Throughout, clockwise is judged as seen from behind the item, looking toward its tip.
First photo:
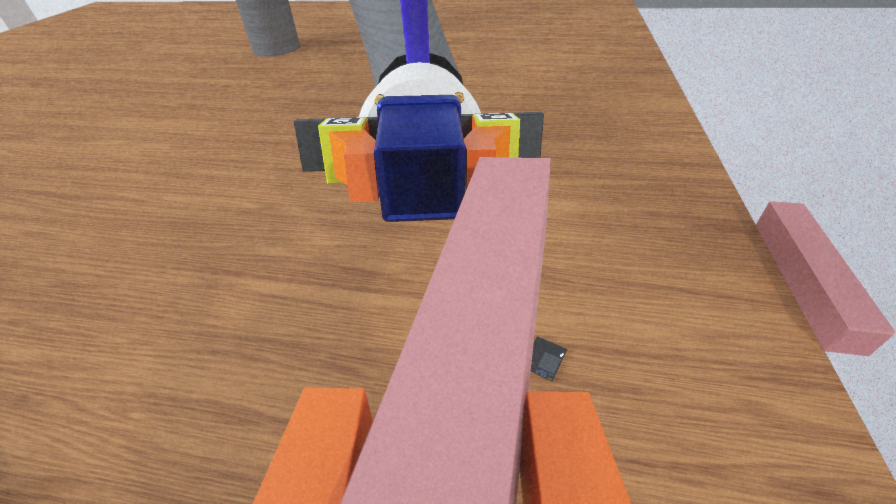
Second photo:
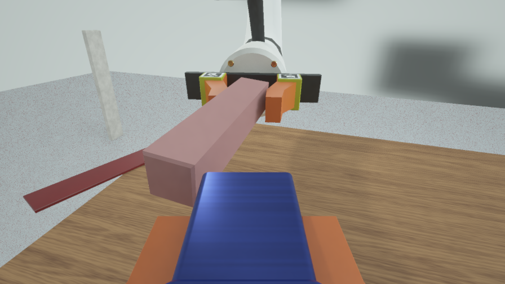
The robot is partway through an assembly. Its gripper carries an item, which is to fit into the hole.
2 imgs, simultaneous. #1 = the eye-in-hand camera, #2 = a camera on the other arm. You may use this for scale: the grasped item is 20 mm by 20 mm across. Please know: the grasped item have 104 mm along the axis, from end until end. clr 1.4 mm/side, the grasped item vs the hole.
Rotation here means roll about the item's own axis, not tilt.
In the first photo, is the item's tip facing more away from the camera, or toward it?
Away
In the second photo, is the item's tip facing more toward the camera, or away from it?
Toward
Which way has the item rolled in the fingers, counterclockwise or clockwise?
Counterclockwise
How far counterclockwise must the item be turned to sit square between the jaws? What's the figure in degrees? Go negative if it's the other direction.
-5
